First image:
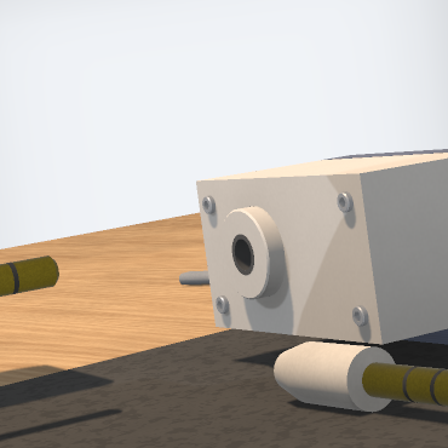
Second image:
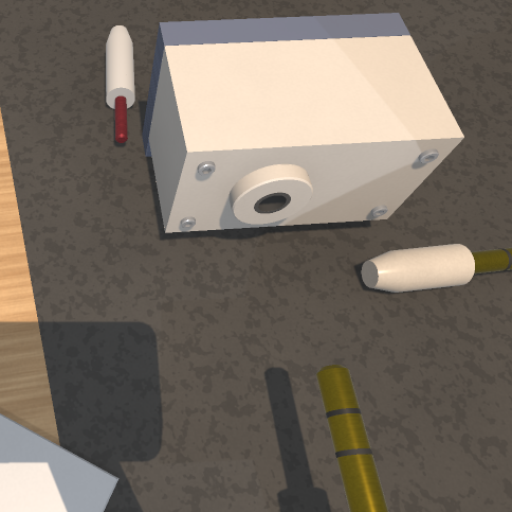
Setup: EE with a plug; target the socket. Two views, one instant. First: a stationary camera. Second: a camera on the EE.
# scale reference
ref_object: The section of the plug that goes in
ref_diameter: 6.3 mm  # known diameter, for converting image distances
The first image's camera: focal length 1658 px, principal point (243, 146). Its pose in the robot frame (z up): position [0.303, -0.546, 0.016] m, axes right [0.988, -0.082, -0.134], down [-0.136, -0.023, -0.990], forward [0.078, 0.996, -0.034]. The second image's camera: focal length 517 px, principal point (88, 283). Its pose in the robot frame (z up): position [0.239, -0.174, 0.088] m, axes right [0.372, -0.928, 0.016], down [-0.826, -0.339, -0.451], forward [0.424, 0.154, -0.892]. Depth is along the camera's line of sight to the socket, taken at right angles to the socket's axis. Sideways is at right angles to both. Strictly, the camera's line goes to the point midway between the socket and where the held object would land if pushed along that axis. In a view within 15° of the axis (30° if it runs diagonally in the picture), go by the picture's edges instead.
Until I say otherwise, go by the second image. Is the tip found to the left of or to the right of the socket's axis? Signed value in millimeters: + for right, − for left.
+2.0

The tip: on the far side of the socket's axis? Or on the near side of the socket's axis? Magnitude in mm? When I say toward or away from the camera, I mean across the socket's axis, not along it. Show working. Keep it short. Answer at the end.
The second image: tip at (331, 367), socket at (272, 203)
The first image: tip at (54, 270), socket at (243, 254)
Let g be the gap along the axis, d the offset away from the second image's camera, and s the offset to the right in the second image
s ≈ 2.0 mm
In the second image it looks 35.9 mm out along the axis: 0.85 g + 0.52 d = 35.9
In the first image it looks -4.2 mm across the axis (down is positive): 0.93 d - 0.36 s = -4.2
Solving: g = 44.5 mm, d = -3.7 mm
Answer: Near side, 3.7 mm

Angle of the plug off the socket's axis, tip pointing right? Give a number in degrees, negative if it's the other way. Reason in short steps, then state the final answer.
Tip at (331, 367)
20 mm back along its center line: (358, 470)
If it were straight, that would be at (362, 470)
The difference has a component of 3.9 px left
At about 5.78 px/mm, that's 3.9 / 5.78 = 0.7 mm
Its rear end leans asin(0.7 / 20) = 2° that way, so its tip points right
Answer: +2

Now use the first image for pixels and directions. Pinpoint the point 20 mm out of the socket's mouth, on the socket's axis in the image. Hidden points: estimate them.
(162, 270)

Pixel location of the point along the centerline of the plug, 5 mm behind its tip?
(31, 274)

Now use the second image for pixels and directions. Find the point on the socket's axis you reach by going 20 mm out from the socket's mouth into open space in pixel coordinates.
(292, 273)

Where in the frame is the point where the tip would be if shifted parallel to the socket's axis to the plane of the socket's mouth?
(278, 193)

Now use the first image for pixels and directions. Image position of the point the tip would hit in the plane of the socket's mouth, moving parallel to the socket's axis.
(240, 235)
